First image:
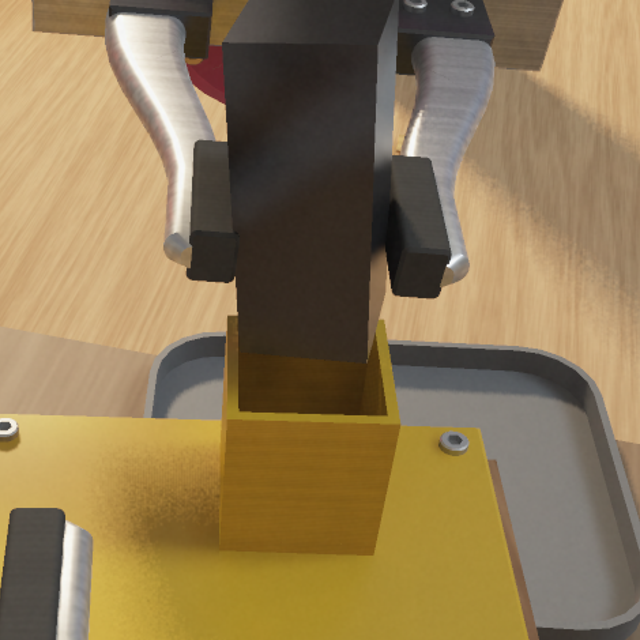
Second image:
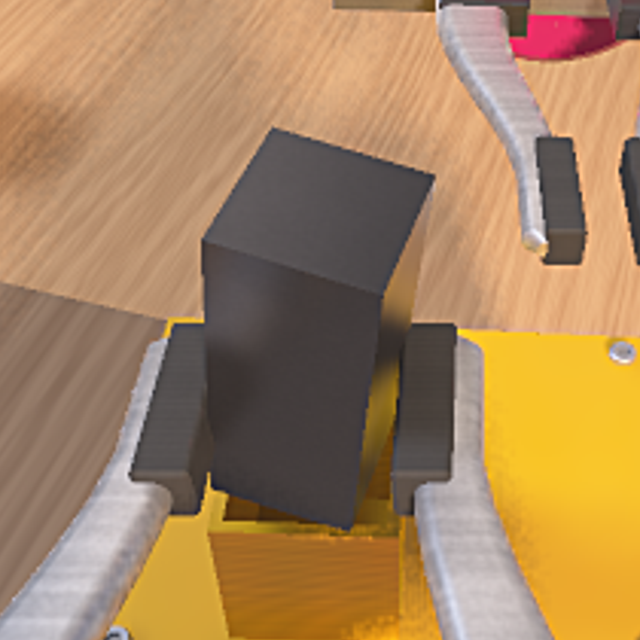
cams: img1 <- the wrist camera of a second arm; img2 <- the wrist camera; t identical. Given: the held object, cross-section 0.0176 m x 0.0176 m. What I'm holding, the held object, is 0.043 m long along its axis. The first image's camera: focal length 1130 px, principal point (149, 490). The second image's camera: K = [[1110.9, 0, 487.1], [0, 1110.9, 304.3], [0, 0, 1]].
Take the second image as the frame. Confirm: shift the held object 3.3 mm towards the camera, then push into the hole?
No. That move goes the wrong way. Tilt the held object's rear end 5 degrees left and 4 degrees away from the camera, pivoting on its bottom. Turn it 14 degrees counterclockwise, as seen from its rear end. Move the held object 3.3 mm away from the camera. Then push it straight in.

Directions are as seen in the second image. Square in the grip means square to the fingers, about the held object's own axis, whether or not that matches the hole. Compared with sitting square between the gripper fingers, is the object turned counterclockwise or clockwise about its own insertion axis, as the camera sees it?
Clockwise

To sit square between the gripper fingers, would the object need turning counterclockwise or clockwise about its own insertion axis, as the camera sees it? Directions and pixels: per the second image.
Counterclockwise
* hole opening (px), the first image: (309, 366)
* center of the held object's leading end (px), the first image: (314, 322)
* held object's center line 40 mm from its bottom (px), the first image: (313, 39)
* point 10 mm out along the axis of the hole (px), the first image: (316, 310)
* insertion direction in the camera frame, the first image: [0.00, 0.70, 0.71]
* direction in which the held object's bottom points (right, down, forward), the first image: [0.10, 0.74, 0.67]
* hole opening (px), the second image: (314, 457)
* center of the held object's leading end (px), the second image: (306, 452)
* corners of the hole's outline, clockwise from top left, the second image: (247, 394), (396, 400), (387, 526), (222, 520)
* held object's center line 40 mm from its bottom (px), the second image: (322, 227)
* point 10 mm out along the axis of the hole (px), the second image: (310, 408)
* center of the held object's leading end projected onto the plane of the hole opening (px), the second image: (308, 478)
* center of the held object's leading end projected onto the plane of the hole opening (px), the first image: (310, 352)
